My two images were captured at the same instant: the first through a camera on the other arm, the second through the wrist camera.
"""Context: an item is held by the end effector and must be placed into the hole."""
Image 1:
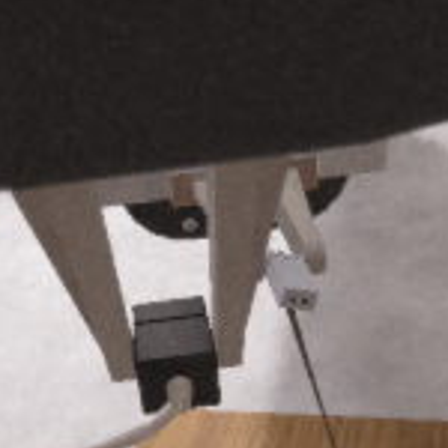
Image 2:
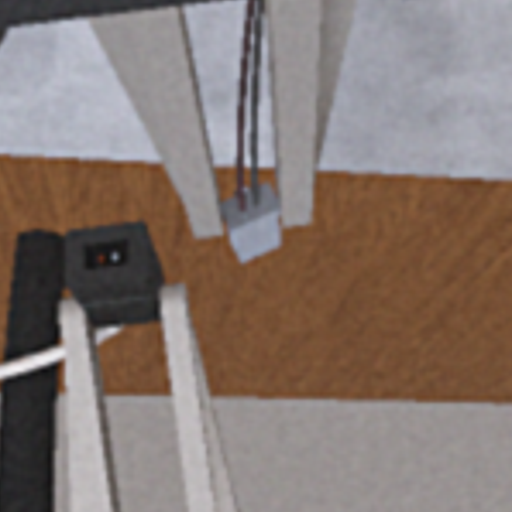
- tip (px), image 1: (299, 300)
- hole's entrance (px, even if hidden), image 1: (171, 325)
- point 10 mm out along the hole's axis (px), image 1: (168, 303)
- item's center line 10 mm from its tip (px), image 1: (289, 278)
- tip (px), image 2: (255, 243)
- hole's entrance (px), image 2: (106, 254)
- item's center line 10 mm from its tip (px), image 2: (252, 222)
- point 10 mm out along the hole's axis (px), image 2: (94, 231)
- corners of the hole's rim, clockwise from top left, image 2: (84, 244), (127, 239), (129, 264), (85, 270)
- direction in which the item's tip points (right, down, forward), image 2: [0.06, 0.41, 0.91]
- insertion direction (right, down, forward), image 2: [0.06, 0.45, 0.89]
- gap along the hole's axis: 0.4 mm
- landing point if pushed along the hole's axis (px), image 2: (255, 244)
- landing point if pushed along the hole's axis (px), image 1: (299, 301)

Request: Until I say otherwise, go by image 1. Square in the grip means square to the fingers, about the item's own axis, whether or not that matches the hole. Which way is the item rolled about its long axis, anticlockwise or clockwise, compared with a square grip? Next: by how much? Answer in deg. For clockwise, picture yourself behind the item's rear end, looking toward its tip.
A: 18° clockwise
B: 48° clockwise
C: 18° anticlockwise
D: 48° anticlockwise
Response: C

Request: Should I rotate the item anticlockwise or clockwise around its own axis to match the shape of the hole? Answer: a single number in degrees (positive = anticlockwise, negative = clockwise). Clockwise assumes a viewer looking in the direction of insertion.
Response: -18

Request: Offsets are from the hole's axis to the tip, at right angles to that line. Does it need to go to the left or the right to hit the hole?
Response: left

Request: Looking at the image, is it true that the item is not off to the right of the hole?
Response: No

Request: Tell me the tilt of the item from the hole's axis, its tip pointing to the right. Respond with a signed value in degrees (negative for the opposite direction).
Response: 0
